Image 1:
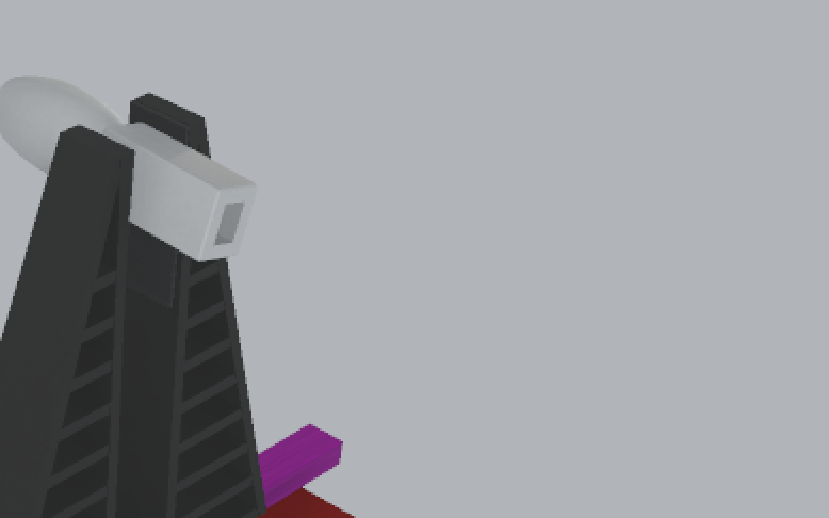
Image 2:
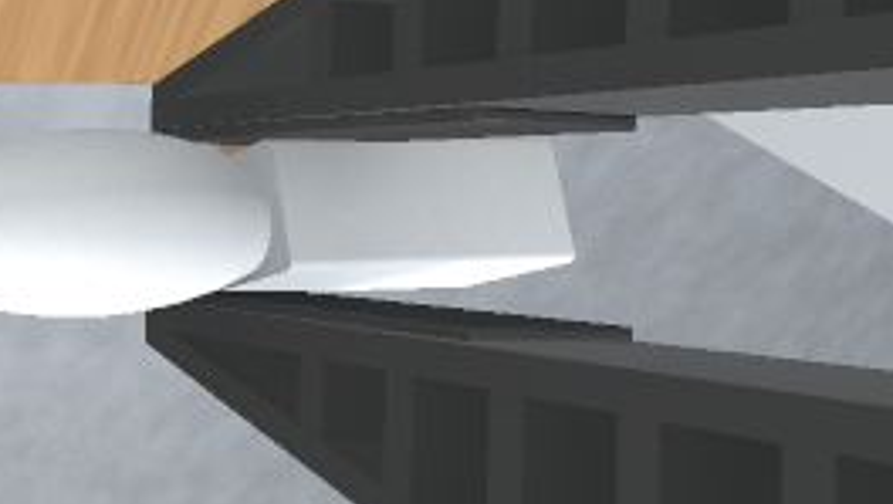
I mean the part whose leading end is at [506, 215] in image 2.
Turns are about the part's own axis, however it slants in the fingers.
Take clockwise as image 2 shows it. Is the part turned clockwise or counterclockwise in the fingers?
Counterclockwise
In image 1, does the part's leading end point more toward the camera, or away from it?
Toward
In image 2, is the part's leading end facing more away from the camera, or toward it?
Away
